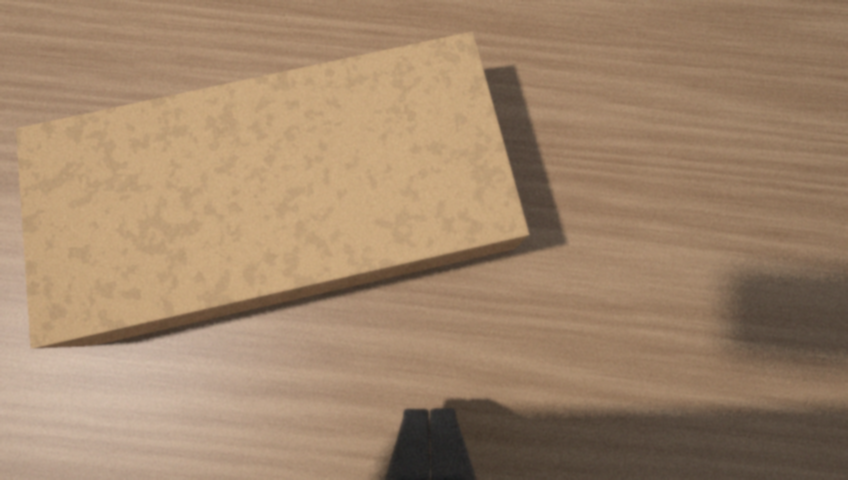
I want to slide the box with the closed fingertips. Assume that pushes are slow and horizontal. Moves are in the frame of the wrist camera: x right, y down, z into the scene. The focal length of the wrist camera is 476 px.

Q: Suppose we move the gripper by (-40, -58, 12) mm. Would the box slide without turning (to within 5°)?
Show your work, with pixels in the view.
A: The push goes from (429, 436) to (293, 220).
In the view, it goes mostly up.
The center of mass is at (277, 191).
The push's line passes through the center of mass.
Pushing up, through the center of mass, slides it with almost no turn.
Answer: Yes
